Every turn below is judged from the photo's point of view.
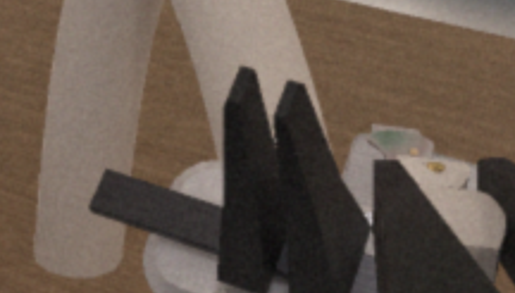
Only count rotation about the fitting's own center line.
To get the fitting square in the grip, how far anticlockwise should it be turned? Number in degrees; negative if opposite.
8
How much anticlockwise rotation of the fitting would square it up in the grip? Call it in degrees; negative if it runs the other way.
8
